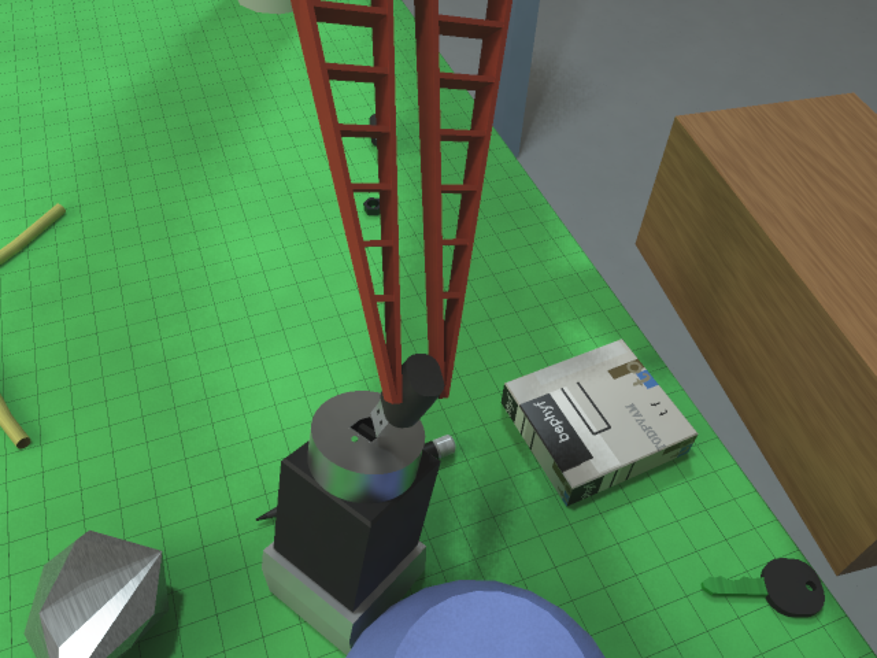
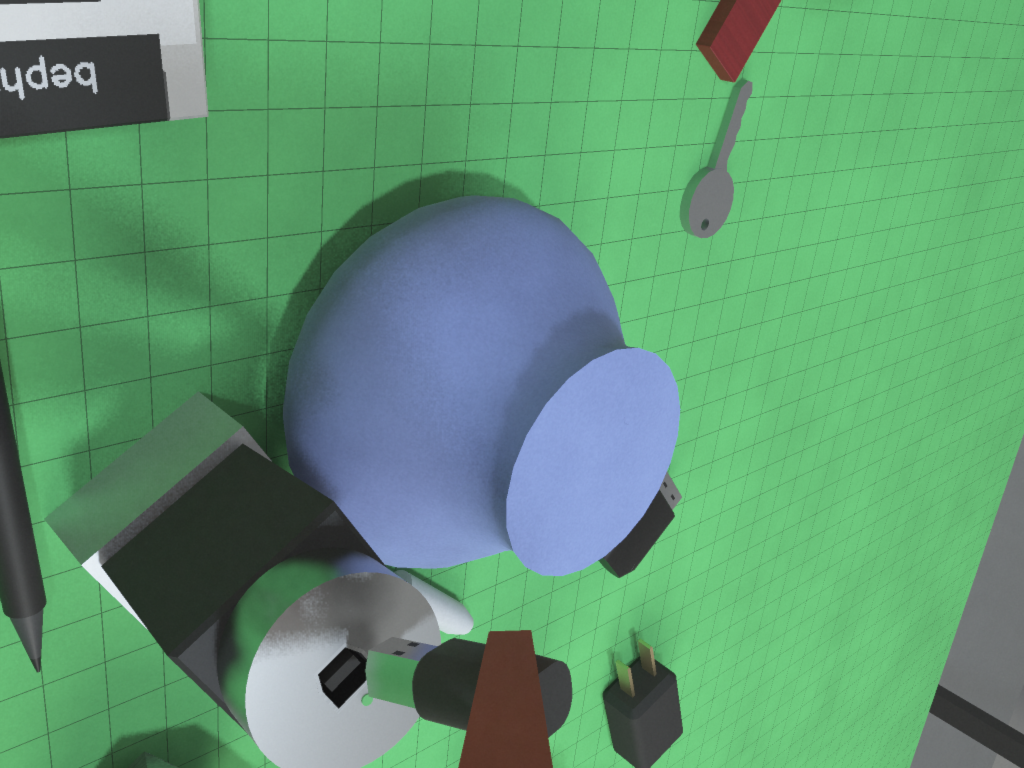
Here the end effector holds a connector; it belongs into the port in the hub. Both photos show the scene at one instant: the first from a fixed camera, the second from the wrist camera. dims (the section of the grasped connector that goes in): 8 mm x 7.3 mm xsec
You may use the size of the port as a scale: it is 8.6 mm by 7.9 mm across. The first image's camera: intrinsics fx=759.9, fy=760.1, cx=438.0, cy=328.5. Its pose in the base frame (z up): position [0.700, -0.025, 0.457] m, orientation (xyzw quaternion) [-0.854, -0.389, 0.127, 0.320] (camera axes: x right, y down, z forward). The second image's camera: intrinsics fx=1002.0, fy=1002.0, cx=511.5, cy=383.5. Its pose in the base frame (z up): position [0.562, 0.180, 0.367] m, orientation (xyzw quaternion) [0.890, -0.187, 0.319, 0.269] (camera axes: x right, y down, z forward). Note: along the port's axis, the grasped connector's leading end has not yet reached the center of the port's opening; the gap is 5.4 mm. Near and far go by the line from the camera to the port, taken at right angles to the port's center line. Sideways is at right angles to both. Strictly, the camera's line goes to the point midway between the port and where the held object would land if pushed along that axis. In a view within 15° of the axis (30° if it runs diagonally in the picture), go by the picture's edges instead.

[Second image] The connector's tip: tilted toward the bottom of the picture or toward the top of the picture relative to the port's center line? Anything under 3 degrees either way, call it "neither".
Down
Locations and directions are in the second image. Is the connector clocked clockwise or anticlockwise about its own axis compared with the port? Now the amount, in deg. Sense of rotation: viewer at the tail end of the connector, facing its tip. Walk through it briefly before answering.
Across its tip, its midline runs from (379, 643) to (384, 685)
Matched to the port, that would run from (371, 651) to (392, 677)
So it's rolled about 33° clockwise
Answer: Clockwise, 33 degrees
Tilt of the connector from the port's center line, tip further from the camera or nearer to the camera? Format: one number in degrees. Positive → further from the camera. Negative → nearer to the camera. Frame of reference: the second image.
-8
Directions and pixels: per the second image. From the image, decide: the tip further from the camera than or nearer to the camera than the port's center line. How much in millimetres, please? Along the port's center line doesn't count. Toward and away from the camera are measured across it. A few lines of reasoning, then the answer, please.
The second image: tip at (381, 664), port at (344, 675)
The first image: tip at (384, 424), port at (368, 428)
Let g be the gap along the axis, d the offset away from the second image's camera, and s the offset downward in the second image
s ≈ -5.1 mm
In the second image it looks 3.3 mm out along the axis: 0.59 g + 0.8 d + 0.02 s = 3.3
In the first image it looks 1.9 mm out along the axis: 0.7 g - 0.63 d + 0.33 s = 1.9
Solving: g = 5.4 mm, d = 0.3 mm
Answer: Further, 0.3 mm
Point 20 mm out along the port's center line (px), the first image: (377, 380)
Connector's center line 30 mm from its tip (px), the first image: (422, 378)
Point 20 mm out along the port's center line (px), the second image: (403, 730)
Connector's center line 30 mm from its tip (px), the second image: (536, 699)
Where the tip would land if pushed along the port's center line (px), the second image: (366, 651)
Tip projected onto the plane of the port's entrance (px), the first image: (381, 436)
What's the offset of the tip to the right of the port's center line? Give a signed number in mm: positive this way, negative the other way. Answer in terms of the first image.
4.4
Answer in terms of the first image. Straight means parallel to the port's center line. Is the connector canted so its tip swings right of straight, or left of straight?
Left
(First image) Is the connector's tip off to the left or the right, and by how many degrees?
The left, 14°
